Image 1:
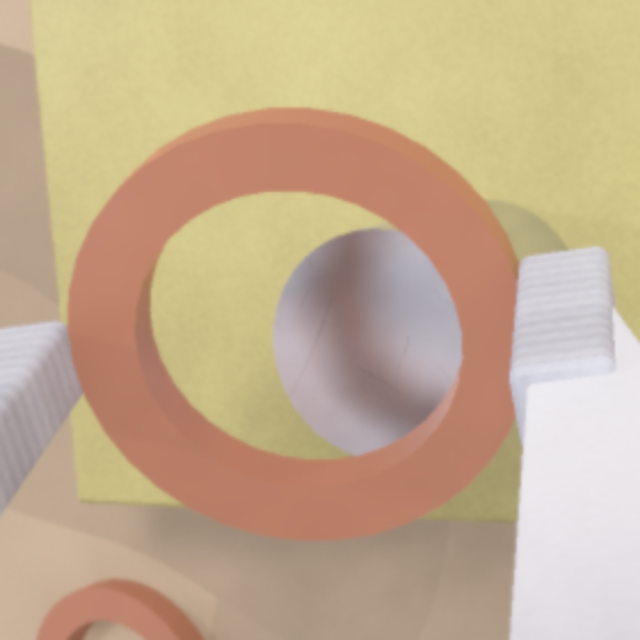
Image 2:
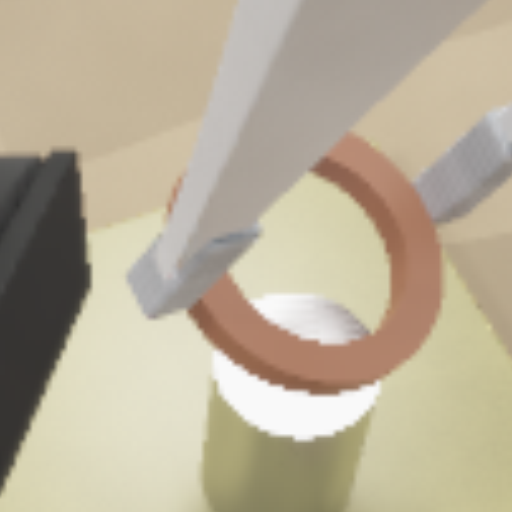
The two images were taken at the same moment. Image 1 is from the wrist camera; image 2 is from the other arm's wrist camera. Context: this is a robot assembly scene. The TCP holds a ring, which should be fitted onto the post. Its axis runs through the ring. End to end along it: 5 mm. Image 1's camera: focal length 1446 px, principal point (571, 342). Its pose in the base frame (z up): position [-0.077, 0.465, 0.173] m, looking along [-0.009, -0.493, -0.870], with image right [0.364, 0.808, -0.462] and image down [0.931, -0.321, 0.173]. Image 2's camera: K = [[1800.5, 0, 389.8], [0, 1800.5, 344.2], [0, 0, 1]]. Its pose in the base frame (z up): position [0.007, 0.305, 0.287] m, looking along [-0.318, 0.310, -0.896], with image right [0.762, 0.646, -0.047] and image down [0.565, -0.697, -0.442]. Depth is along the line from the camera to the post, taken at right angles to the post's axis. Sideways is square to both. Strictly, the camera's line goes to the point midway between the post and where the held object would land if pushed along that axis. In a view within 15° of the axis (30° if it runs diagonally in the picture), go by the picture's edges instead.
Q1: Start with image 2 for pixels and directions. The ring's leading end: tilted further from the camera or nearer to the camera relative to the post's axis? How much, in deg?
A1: Further, 4°

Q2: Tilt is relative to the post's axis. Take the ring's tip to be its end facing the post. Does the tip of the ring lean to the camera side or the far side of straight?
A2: It leans to the far side, by 4°.
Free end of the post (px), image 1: (381, 347)
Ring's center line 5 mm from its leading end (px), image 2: (315, 245)
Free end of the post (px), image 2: (298, 363)
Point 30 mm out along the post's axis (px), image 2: (321, 245)
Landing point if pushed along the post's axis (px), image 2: (287, 330)
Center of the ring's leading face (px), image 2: (299, 260)
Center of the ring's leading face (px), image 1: (308, 322)
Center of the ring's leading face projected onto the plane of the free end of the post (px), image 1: (386, 292)
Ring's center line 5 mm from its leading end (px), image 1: (299, 345)

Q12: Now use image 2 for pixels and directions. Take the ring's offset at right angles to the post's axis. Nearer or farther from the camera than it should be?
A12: farther

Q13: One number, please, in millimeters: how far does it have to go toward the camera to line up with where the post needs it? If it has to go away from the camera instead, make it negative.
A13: +5.2 mm
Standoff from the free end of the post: 18.4 mm
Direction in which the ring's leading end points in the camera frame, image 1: [0.00, -0.42, 0.91]

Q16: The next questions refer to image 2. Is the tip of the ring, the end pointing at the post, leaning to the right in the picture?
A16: No

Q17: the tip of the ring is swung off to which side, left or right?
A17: left
